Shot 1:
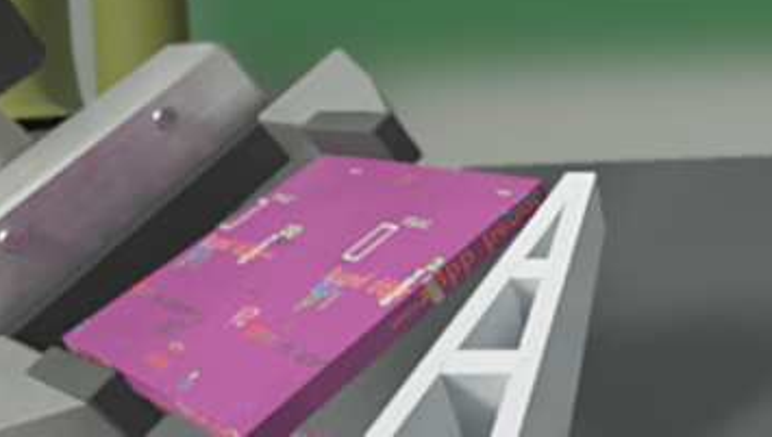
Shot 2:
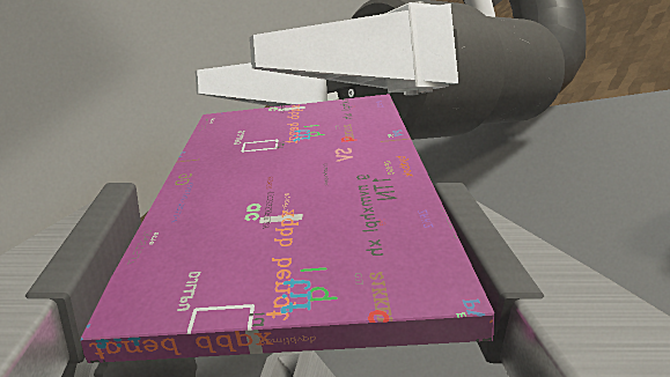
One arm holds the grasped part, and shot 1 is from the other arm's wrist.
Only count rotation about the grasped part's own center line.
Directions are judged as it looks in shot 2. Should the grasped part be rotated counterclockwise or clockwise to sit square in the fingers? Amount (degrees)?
8 degrees clockwise
